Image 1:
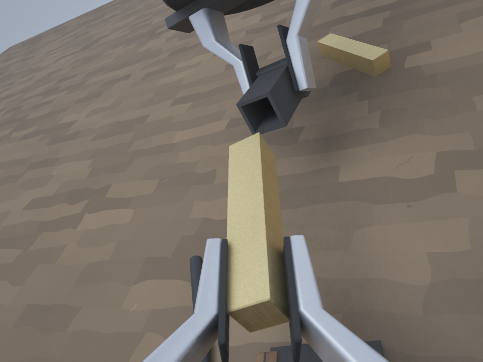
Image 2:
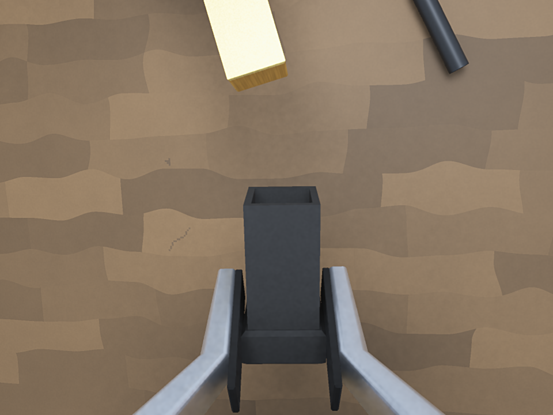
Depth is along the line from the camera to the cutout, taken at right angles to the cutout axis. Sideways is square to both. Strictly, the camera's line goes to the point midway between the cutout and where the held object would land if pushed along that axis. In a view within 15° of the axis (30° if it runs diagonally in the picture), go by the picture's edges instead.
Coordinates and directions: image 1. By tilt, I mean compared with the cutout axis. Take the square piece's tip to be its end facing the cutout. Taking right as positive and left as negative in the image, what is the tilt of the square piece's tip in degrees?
-21°

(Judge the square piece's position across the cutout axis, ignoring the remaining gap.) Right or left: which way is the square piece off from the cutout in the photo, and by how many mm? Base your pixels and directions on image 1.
Right, 4.6 mm

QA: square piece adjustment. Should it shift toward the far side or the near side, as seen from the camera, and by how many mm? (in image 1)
Far side, 2.4 mm

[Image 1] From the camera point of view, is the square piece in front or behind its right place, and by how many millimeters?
In front, 2.4 mm

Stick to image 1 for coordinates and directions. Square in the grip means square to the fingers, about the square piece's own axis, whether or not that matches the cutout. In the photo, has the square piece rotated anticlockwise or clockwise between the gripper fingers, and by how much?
It has rotated 27° anticlockwise between the fingers.

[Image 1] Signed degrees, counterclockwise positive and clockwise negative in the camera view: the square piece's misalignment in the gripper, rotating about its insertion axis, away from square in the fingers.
27°

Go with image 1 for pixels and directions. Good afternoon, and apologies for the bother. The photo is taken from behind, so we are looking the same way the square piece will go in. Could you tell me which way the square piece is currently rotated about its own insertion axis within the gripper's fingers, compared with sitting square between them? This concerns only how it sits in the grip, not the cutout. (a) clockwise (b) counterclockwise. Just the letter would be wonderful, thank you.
b
